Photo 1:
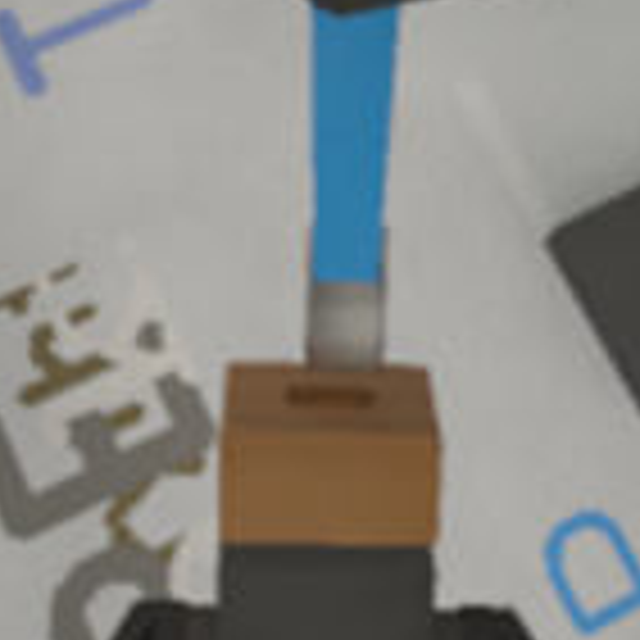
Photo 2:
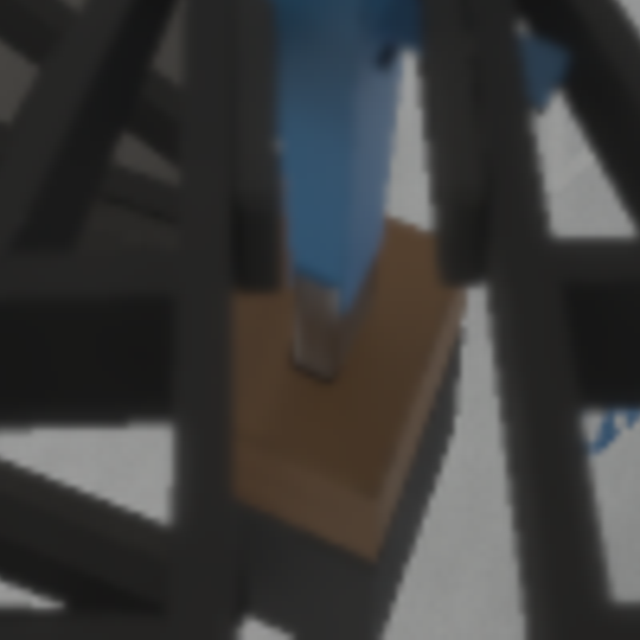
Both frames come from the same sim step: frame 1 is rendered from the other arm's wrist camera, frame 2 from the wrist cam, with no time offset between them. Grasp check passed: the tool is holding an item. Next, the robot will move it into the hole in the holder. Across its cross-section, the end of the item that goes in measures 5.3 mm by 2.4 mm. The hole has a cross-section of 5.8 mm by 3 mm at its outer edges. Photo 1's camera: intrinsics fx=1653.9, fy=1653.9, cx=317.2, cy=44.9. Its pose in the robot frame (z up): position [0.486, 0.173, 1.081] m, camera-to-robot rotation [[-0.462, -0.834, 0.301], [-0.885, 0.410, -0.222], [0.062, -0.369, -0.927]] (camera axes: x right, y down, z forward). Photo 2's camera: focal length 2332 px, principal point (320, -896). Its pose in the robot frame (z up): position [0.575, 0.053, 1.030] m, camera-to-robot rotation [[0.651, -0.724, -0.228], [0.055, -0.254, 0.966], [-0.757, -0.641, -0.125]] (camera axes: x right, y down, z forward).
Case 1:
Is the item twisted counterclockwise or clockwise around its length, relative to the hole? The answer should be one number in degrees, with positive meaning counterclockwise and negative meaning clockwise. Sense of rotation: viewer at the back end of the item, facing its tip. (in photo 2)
-5
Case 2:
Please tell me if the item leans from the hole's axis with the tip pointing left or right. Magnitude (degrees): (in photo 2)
0°
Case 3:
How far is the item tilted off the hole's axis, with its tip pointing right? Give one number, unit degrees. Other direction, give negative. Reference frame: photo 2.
0
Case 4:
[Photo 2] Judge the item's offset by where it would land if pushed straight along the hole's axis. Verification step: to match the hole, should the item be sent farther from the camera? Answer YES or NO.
YES
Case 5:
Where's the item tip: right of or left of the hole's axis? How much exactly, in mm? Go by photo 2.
right, 0.4 mm
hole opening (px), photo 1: (329, 396)
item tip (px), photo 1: (343, 363)
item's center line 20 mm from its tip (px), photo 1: (354, 70)
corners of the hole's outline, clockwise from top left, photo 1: (285, 385), (372, 387), (374, 407), (285, 406)
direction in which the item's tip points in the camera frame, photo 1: [-0.03, 0.97, 0.24]
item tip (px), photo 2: (335, 327)
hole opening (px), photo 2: (329, 324)
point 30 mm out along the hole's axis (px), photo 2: (336, 4)
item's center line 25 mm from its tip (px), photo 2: (342, 63)
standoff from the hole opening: 2.0 mm
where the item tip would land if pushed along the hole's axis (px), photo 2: (335, 345)
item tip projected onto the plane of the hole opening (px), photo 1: (342, 392)
